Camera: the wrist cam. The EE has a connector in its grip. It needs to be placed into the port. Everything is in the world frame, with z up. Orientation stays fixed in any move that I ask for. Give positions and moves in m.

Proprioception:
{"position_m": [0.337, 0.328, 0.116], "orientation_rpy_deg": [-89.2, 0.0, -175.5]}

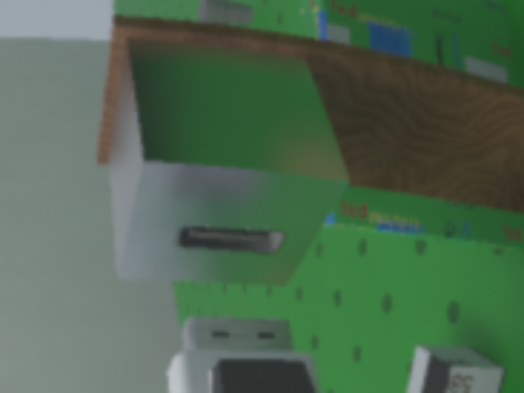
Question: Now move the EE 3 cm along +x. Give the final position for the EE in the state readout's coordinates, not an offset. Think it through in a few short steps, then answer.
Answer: Now at [0.337, 0.328, 0.116]
Move by [0.030, 0.000, 0.000]
x: 0.337 + 0.030 = 0.367
y: 0.328 + 0.000 = 0.328
z: 0.116 + 0.000 = 0.116
So: [0.367, 0.328, 0.116]
